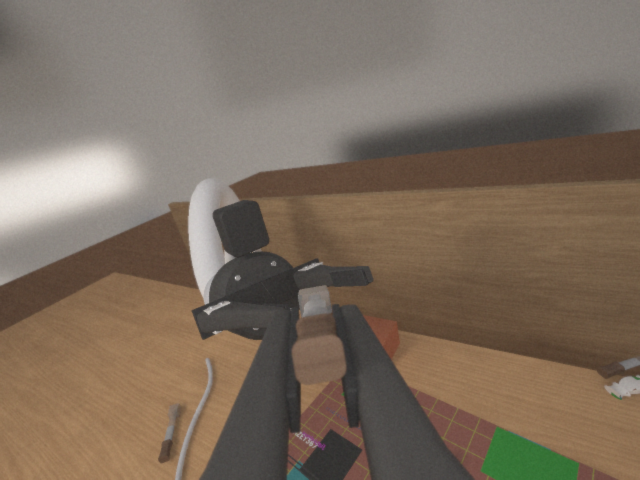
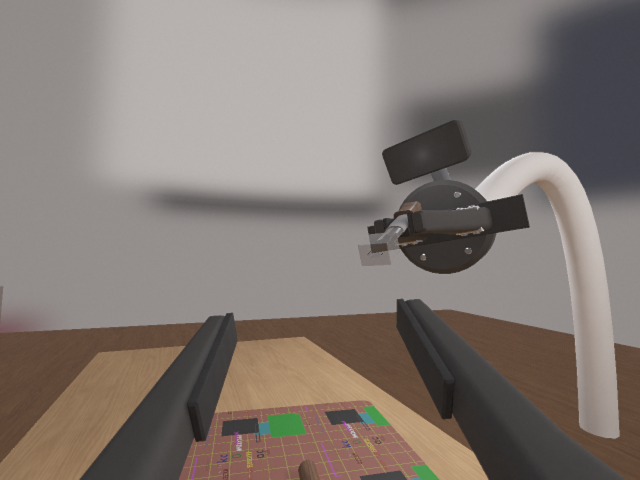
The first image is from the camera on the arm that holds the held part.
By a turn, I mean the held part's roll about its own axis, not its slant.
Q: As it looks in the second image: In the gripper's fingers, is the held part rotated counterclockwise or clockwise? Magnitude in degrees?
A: 5° clockwise

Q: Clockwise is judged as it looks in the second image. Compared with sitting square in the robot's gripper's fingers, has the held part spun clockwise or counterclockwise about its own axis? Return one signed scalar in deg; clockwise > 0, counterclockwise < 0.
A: 5

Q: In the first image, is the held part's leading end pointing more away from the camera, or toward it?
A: away
